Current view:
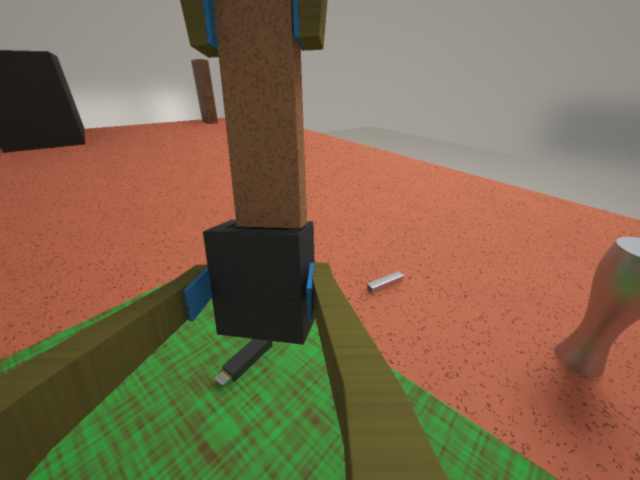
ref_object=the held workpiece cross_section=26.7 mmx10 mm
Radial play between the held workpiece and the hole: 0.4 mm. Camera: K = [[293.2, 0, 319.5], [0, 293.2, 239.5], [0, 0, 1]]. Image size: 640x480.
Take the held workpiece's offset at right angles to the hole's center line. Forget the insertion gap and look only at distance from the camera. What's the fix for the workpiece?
Move it away from the camera.
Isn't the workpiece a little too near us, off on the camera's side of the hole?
Yes
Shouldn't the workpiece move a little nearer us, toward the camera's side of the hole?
No
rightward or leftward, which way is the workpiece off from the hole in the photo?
rightward
